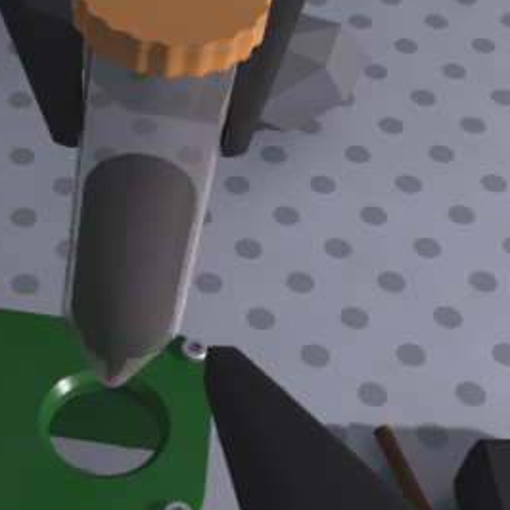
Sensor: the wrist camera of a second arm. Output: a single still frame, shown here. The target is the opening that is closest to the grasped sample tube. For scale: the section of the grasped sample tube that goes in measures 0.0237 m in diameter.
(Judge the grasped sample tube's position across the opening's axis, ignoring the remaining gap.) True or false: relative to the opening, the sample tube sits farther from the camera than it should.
True
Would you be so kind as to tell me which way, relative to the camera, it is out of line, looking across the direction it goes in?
Away from the camera
